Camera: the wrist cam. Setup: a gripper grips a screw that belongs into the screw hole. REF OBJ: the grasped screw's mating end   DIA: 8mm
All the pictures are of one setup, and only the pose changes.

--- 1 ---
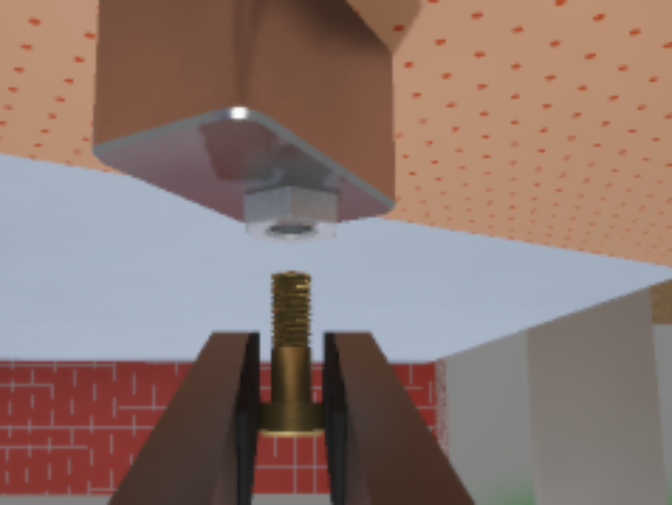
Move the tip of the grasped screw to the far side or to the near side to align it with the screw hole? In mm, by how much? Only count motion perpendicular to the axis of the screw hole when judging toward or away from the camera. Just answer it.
0 mm

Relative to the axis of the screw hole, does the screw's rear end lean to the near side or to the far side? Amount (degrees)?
0°

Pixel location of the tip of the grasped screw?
[291, 275]

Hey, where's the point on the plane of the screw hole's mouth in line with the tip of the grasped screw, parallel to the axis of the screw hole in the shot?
[291, 232]

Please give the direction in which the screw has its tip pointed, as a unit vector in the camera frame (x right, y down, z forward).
[0.00, -0.99, 0.16]

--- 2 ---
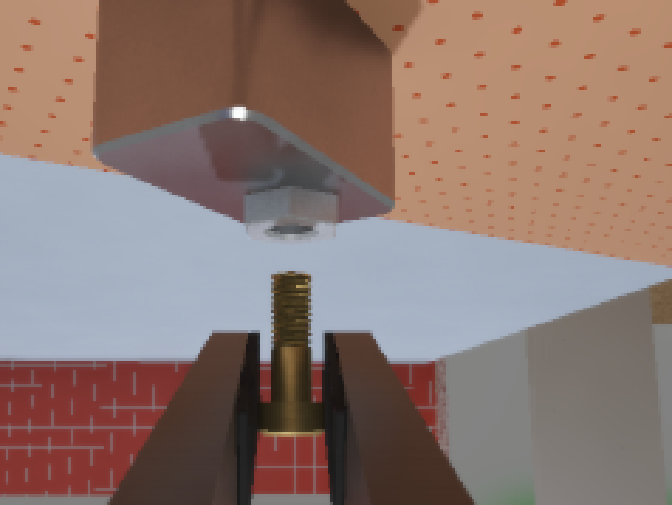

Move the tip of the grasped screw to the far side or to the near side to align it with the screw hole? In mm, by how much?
0 mm

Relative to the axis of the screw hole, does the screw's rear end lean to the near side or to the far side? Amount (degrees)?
0°

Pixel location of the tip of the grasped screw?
[291, 275]

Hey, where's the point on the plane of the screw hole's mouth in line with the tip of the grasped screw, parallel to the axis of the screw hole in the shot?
[291, 232]

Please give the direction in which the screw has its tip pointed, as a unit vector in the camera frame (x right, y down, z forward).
[0.00, -0.99, 0.16]
